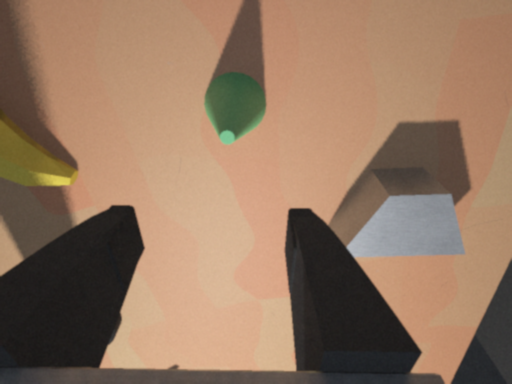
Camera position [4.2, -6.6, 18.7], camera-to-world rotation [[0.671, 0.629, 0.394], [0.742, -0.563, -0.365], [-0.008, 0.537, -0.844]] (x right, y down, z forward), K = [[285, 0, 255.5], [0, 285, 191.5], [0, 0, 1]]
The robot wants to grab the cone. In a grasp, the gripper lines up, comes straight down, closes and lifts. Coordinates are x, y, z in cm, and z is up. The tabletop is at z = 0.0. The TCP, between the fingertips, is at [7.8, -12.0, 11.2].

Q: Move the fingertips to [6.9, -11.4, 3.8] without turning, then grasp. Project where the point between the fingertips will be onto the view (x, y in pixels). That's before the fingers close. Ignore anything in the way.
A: [226, 126]

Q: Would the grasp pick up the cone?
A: Yes.

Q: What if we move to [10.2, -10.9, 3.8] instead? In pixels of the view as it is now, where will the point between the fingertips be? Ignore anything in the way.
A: [272, 161]

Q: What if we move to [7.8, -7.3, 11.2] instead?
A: [327, 144]
